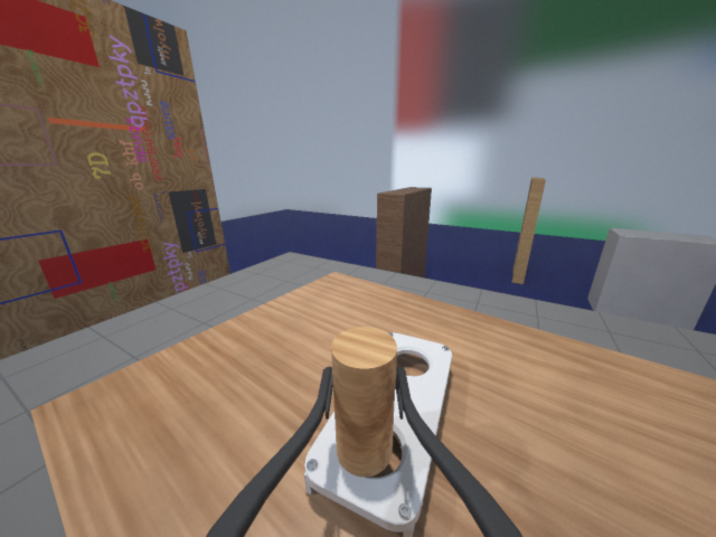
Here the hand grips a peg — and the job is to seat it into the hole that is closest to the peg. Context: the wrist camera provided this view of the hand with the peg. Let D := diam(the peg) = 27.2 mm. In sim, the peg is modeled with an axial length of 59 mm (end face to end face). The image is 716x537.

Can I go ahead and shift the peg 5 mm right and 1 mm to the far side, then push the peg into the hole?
Yes. It's already straight, so go ahead.
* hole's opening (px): (374, 444)
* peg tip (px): (364, 447)
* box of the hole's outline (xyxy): [347, 420, 402, 474]
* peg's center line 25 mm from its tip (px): (364, 408)
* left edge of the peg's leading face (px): (336, 446)
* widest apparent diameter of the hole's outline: 56 px
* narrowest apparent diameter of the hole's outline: 54 px
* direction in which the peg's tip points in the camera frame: [0.00, 0.94, 0.34]
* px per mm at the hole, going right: 2.0
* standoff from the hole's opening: 0 mm
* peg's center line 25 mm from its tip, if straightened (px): (364, 408)
